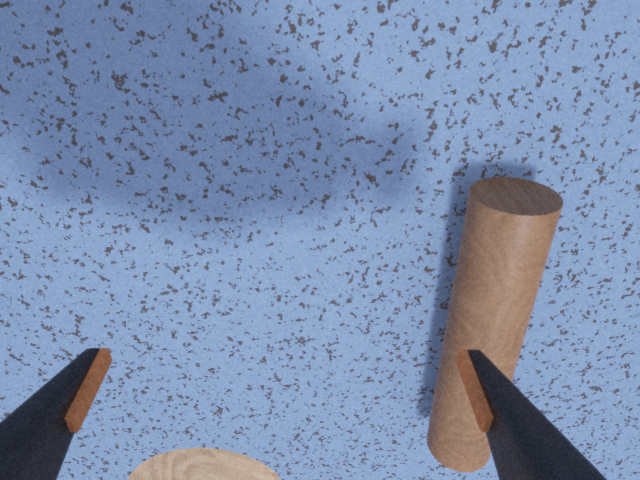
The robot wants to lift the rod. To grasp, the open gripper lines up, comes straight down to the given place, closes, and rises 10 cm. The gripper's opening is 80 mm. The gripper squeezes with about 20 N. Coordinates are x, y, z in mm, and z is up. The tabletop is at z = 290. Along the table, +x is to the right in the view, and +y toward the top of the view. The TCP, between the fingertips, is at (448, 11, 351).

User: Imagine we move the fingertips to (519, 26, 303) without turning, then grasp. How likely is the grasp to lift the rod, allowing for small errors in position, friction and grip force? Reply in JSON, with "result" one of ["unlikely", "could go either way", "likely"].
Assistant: {"result": "likely"}

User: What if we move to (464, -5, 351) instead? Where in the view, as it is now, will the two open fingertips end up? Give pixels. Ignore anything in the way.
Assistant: (192, 400) and (511, 400)

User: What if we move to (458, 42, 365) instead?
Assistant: (98, 279) and (558, 283)
